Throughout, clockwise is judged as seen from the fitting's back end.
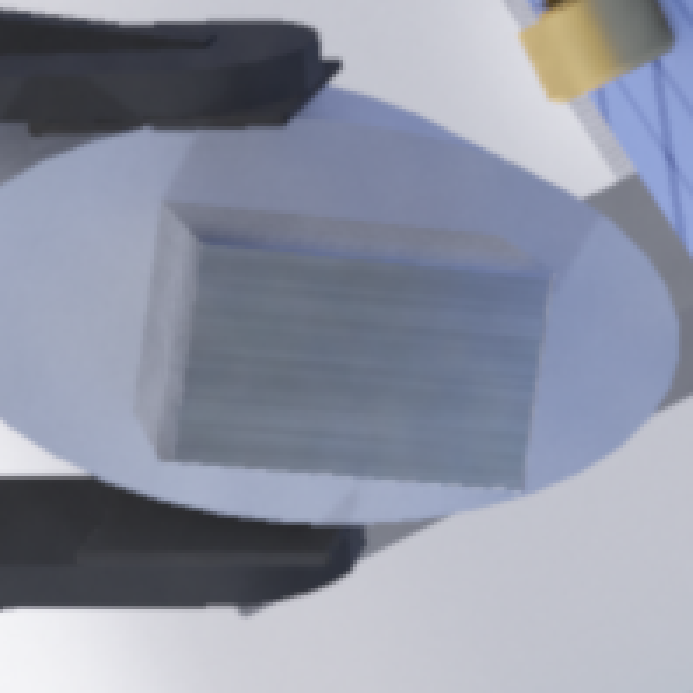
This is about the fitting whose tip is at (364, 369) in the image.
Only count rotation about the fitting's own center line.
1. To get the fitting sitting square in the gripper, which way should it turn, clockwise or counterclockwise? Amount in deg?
clockwise, 14°
